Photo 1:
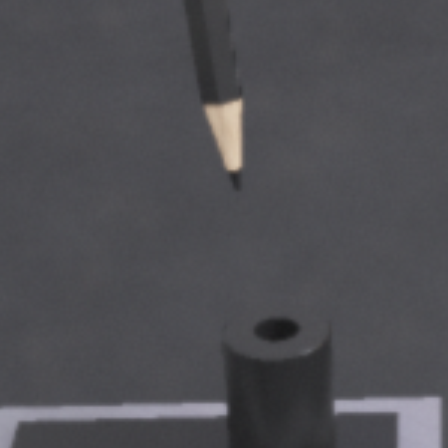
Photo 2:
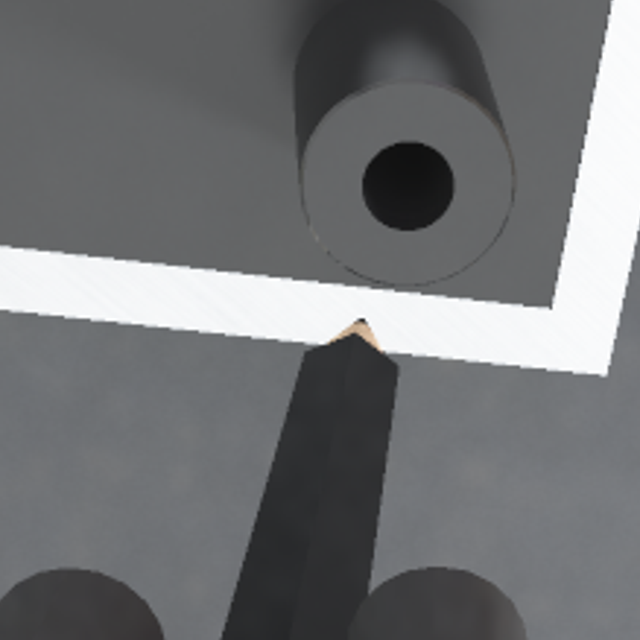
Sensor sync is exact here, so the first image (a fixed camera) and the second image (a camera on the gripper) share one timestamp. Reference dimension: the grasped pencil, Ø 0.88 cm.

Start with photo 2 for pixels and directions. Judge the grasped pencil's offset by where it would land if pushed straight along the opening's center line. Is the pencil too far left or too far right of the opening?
left

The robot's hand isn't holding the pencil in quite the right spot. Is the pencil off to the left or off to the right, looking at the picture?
It's off to the left.

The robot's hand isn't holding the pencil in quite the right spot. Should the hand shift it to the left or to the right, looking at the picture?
It should shift it to the right.

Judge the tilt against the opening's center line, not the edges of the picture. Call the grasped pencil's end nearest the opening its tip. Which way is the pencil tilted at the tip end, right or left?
Right

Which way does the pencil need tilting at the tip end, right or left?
Left

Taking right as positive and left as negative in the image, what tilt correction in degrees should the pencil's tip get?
-4°

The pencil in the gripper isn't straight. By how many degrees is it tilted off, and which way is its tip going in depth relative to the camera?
10°, tip away from the camera

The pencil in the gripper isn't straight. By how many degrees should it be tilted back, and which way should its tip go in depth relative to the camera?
10°, tip toward the camera
